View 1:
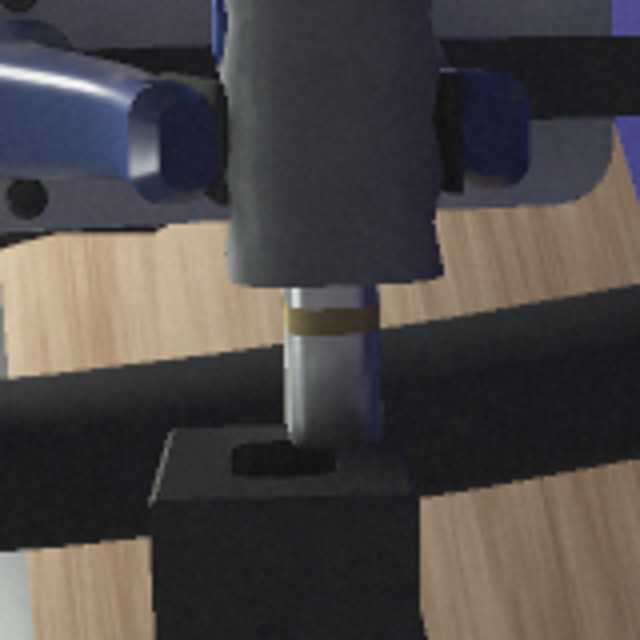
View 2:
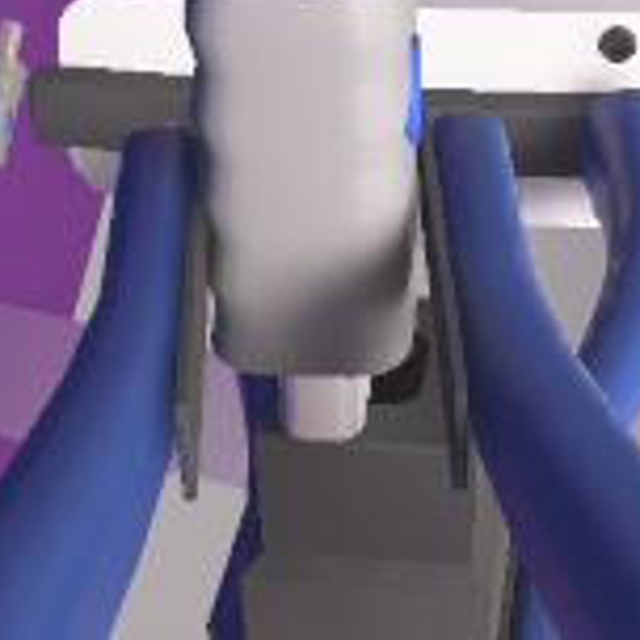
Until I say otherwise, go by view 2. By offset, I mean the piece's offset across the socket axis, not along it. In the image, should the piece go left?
No

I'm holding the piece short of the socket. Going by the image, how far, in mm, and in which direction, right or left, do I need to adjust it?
4 mm, right

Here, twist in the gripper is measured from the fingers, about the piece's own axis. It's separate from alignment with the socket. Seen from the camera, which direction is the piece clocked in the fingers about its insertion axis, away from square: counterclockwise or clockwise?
clockwise

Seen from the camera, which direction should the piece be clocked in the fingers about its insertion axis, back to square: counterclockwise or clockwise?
counterclockwise

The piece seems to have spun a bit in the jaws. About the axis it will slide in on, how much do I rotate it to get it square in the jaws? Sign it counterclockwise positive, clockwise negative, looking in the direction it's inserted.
7°

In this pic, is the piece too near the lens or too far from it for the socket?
Too near

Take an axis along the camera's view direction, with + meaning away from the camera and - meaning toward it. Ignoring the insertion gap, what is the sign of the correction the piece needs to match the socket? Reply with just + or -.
+
